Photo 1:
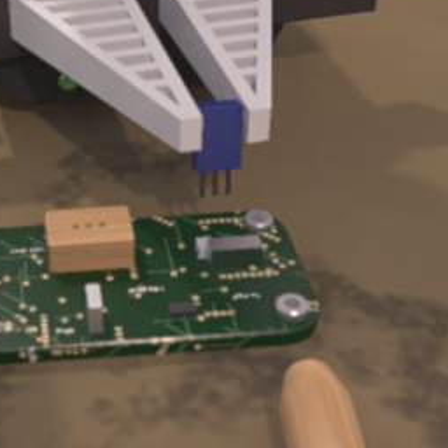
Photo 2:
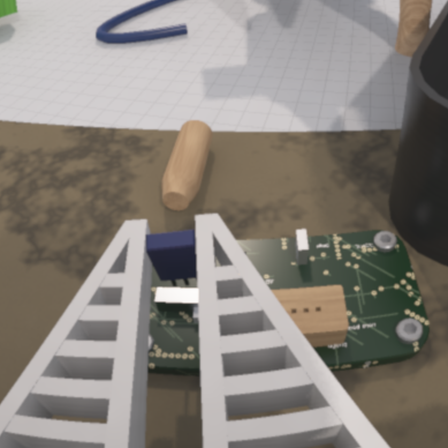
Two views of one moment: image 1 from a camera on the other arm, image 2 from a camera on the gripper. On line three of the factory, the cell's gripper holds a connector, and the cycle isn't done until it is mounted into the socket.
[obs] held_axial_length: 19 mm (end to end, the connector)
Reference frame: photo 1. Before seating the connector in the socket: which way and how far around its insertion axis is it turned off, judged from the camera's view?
counterclockwise 7°
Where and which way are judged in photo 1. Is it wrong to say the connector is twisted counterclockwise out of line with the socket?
No
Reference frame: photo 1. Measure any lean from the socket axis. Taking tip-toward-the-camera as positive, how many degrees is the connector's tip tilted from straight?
11 degrees
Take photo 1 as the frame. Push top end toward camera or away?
toward
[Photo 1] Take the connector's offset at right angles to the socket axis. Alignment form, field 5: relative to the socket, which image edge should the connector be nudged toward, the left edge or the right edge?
Left edge
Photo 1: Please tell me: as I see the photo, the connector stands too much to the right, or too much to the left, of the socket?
Too much to the right
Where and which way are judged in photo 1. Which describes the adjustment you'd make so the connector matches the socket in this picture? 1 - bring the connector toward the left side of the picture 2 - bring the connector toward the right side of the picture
1
